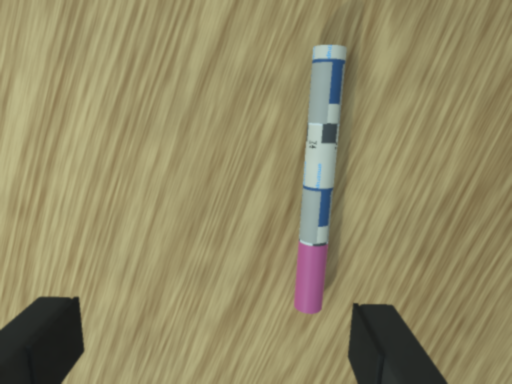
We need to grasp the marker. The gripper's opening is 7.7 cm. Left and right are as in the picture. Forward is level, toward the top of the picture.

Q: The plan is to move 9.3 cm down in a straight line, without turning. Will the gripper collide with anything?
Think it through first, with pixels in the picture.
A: Path of the gripper's tip: (216, 326) to (235, 224)
Height above the table: 10.1 cm to 0.8 cm
After 8.5 cm, a finger hits the marker at (315, 245).
Answer: Yes.
